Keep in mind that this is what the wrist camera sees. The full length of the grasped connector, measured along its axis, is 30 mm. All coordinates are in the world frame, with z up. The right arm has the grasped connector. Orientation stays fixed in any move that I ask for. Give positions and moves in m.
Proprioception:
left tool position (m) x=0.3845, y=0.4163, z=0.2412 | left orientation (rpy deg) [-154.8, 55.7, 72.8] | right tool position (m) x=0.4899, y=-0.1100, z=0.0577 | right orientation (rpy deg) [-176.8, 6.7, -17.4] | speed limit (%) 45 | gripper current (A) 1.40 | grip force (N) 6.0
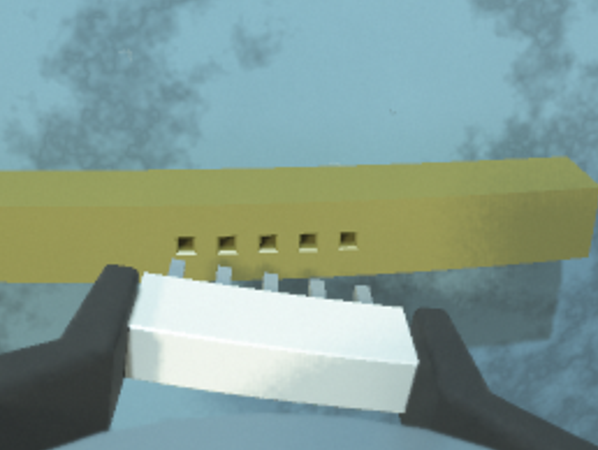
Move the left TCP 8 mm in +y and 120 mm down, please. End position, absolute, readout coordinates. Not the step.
x=0.3845, y=0.4243, z=0.1212
